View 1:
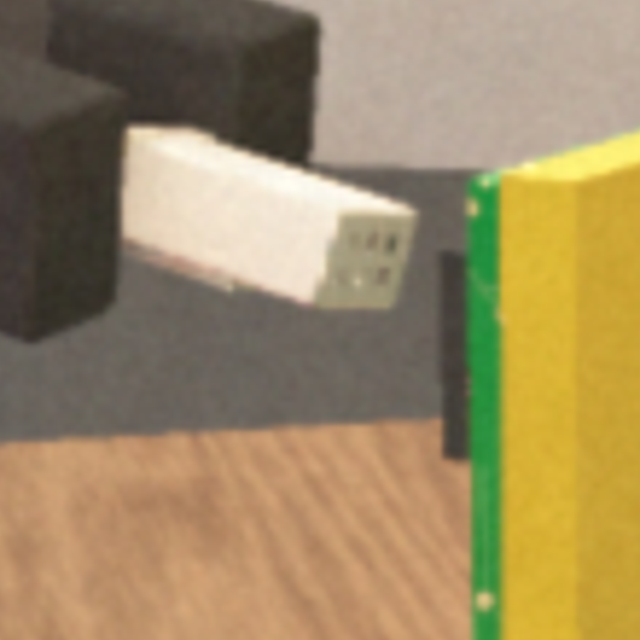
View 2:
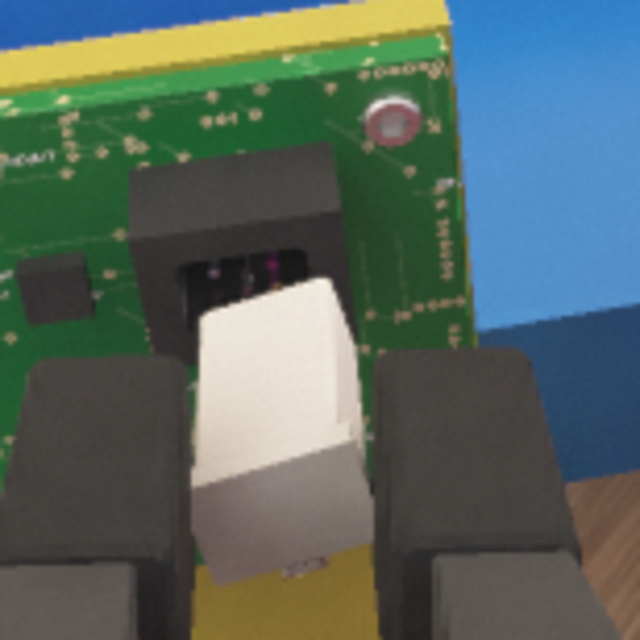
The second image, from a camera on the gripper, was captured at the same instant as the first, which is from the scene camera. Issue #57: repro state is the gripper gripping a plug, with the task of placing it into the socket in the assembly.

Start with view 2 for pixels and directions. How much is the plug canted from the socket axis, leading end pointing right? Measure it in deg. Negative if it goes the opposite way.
3

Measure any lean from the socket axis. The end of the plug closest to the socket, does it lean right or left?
It leans right.

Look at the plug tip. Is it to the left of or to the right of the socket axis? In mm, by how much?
2.4 mm right

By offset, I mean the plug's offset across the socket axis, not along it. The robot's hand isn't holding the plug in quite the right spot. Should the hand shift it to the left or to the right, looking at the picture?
It should shift it to the left.

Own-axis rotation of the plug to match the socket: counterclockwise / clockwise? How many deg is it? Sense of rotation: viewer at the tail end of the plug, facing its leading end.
11° clockwise

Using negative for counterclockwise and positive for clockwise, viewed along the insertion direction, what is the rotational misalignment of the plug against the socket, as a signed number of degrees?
-11°

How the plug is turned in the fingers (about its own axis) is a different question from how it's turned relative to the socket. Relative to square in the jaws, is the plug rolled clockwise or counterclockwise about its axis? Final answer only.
Counterclockwise

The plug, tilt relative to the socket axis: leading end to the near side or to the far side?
Far side

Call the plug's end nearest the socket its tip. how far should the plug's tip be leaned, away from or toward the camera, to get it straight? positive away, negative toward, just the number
-11°

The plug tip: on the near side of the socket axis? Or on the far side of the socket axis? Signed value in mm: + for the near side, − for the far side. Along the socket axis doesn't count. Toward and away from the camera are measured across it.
4.9
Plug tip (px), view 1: x=367, y=259
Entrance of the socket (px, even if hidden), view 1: x=511, y=331
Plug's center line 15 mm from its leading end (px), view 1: x=201, y=202
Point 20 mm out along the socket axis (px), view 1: x=276, y=303
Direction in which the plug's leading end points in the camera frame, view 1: [0.67, 0.30, -0.68]
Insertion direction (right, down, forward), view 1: [0.69, 0.12, -0.71]
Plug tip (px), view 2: x=279, y=333
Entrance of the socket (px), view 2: x=246, y=292
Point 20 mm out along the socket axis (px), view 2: x=259, y=481
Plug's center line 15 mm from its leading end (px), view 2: x=281, y=457
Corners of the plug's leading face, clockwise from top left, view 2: x=199, y=313, x=327, y=273, x=357, y=352, x=231, y=391
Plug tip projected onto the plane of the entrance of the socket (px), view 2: x=271, y=245
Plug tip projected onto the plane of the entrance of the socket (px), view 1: x=489, y=273

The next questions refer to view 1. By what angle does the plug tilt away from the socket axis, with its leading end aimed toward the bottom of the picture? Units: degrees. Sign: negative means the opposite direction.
11

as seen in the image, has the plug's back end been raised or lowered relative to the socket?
it's been raised.
